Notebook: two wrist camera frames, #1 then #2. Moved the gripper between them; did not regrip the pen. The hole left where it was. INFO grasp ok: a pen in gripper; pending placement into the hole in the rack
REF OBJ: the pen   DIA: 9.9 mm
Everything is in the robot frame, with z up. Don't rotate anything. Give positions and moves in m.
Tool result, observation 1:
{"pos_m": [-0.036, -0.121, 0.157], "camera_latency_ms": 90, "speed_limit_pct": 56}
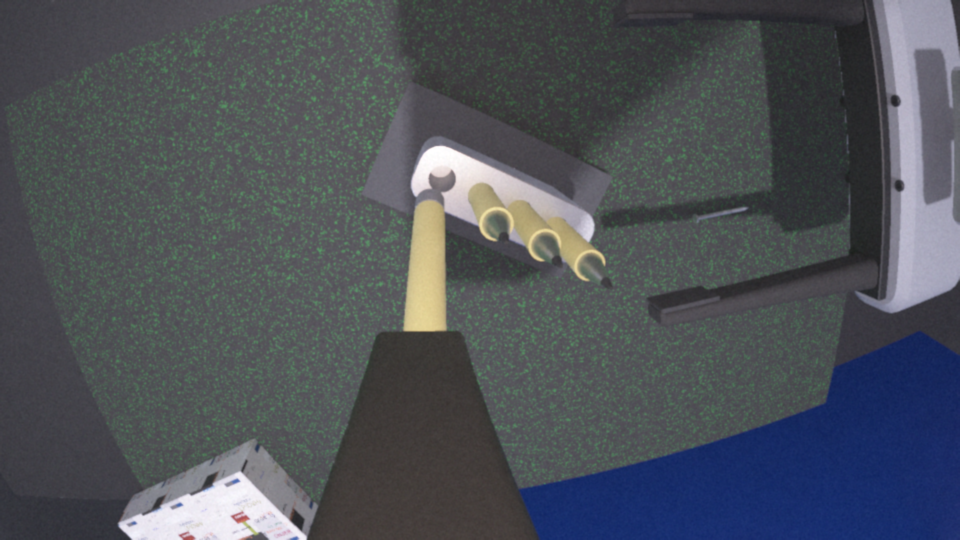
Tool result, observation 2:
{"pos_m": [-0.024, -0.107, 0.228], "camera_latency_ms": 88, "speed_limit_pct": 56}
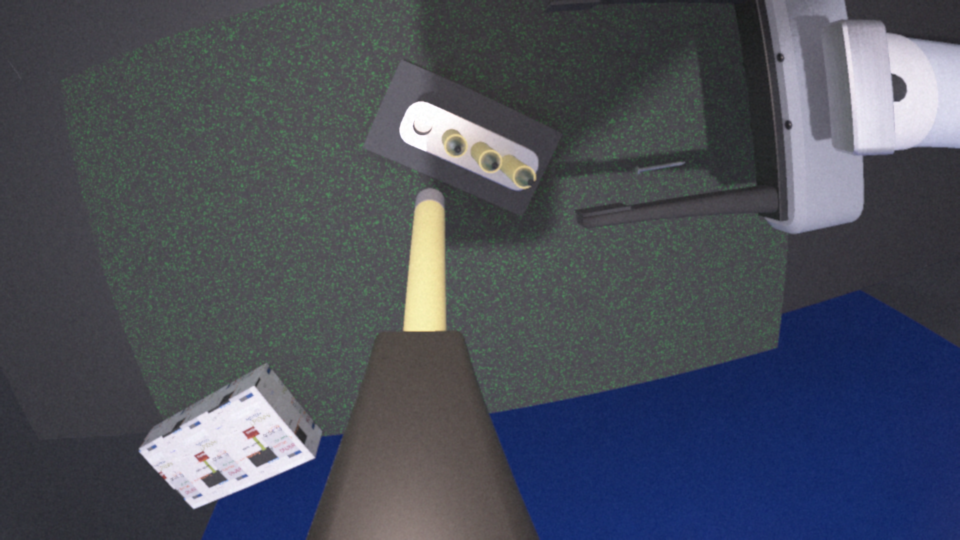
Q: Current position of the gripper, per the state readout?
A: [-0.024, -0.107, 0.228]
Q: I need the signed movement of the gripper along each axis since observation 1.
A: [0.012, 0.014, 0.071]
